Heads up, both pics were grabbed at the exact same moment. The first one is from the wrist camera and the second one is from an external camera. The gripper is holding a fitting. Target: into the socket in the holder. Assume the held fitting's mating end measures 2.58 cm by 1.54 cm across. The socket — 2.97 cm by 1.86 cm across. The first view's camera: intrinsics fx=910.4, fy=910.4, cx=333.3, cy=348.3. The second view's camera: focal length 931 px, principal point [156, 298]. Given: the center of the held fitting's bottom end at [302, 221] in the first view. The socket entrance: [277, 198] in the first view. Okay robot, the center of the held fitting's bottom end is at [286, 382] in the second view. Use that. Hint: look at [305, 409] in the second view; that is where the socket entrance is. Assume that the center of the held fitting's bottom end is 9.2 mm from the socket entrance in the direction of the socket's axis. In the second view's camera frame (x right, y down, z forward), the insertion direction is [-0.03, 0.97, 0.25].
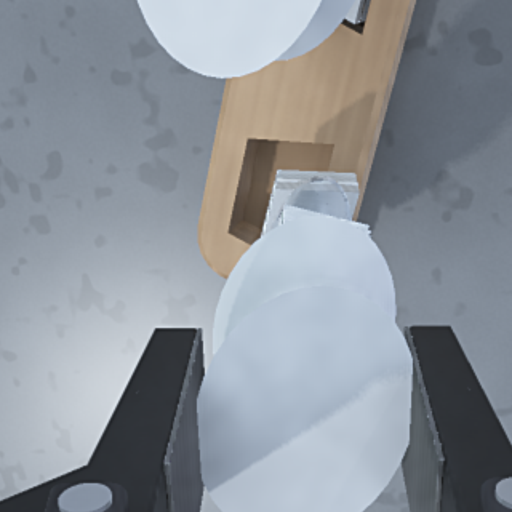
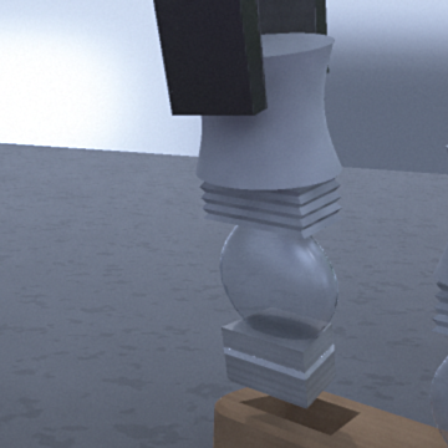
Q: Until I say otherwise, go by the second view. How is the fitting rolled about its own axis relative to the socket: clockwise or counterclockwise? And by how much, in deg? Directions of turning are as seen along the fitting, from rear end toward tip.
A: Clockwise, 1°
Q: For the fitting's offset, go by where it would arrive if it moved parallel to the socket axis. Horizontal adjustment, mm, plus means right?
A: 5.2 mm
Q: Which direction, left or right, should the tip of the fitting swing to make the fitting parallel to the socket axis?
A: Left
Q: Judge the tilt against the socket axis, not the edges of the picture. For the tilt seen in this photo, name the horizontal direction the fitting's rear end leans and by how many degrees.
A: Left, 8°
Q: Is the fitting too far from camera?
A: No
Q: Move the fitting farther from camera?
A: Yes
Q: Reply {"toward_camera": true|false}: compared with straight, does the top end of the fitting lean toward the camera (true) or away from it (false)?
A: {"toward_camera": true}
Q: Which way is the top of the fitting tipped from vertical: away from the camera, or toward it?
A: toward
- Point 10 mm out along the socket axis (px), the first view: [266, 209]
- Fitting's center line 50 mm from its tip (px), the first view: [303, 316]
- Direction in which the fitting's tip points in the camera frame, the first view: [-0.03, -0.43, 0.90]
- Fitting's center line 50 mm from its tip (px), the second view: [268, 192]
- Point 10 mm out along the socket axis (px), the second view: [307, 372]
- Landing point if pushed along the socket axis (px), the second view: [284, 416]
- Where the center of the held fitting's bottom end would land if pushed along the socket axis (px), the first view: [311, 211]
